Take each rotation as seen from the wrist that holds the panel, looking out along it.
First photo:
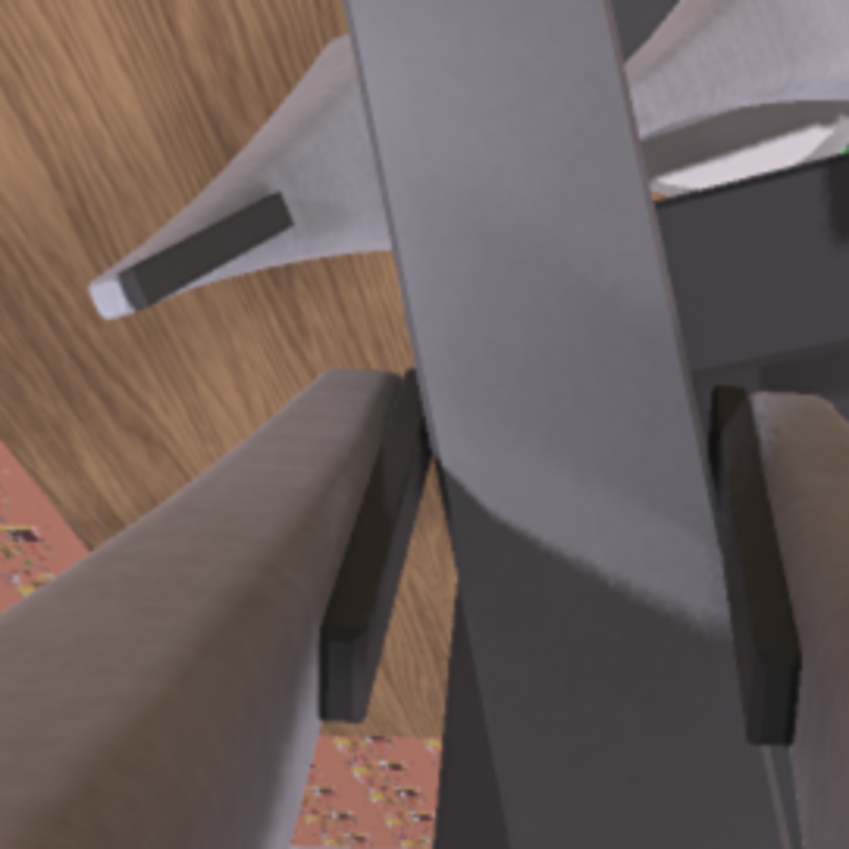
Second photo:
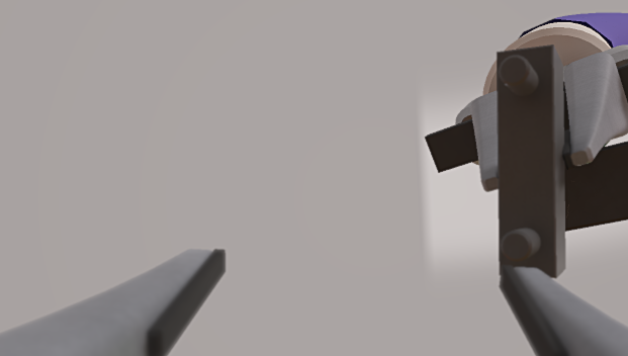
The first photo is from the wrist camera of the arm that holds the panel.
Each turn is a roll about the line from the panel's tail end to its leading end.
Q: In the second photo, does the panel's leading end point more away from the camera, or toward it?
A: Toward

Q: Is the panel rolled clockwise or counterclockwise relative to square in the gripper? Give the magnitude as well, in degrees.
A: 15.1° counterclockwise

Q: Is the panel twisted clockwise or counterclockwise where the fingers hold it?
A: Counterclockwise
